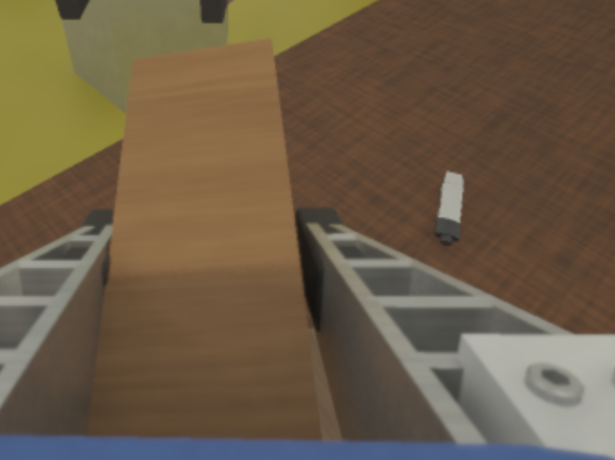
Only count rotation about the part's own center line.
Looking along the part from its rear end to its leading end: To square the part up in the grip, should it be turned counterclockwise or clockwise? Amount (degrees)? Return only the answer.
9° clockwise
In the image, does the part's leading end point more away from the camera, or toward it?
away
